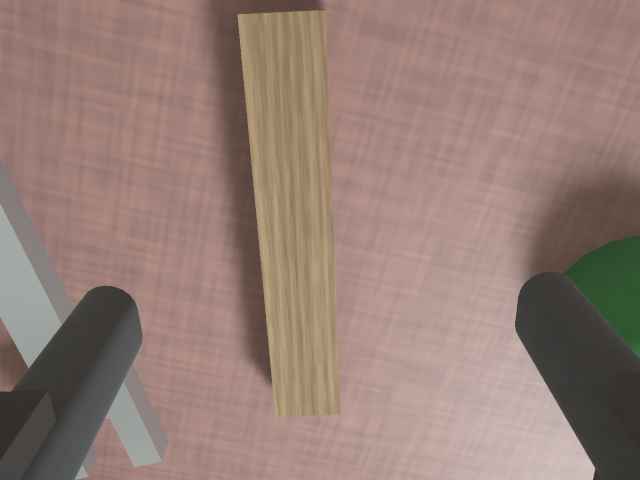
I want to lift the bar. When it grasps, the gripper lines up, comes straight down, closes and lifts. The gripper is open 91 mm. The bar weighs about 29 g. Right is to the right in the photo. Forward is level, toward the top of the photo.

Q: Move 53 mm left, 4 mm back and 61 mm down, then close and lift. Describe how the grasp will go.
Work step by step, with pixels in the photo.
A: Open fingertips: (39, 237) and (302, 228)
Their height above the table: 6 mm
Way in: a finger hits the bar at (318, 259).
Answer: A finger hits the bar on the way in.

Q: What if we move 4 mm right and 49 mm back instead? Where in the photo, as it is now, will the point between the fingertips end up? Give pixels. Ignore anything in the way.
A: (342, 464)

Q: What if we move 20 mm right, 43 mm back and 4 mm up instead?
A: (401, 460)

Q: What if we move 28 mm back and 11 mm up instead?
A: (327, 435)

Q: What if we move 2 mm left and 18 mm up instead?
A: (321, 354)

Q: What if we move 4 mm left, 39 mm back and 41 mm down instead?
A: (314, 351)

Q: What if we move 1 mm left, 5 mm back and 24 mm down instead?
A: (321, 285)

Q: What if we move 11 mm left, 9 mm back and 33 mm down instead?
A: (289, 282)

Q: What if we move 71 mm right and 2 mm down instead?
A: (613, 307)
